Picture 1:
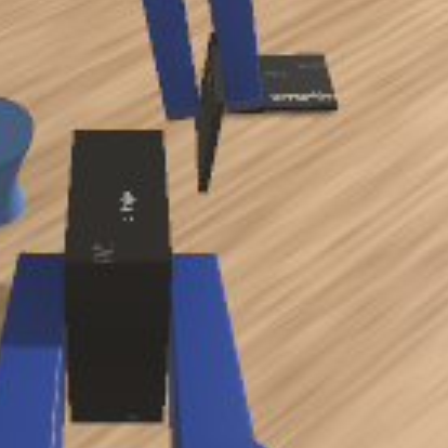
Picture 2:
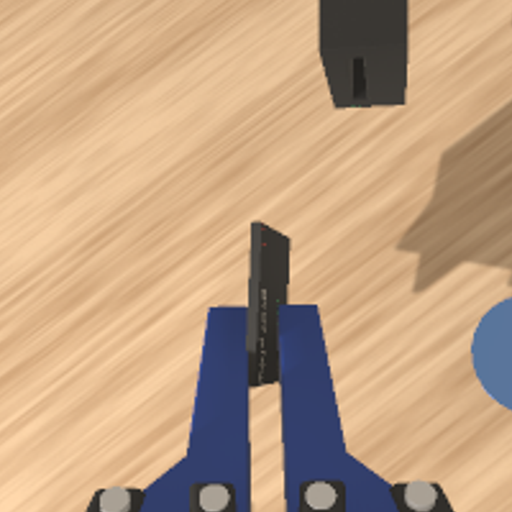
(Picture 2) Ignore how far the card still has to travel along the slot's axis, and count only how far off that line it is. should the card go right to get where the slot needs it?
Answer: yes
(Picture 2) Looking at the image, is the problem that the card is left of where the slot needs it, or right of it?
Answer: It's left of it.
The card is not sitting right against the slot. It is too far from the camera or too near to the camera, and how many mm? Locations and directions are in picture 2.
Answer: Too far from the camera, by 7.9 mm.
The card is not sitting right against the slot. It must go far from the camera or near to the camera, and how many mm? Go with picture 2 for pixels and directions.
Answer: Near to the camera, by 7.9 mm.
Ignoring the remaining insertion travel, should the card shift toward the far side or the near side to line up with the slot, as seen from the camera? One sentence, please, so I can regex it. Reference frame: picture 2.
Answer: It should shift toward the near side.
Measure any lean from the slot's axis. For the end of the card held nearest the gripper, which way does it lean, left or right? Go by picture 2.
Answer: left
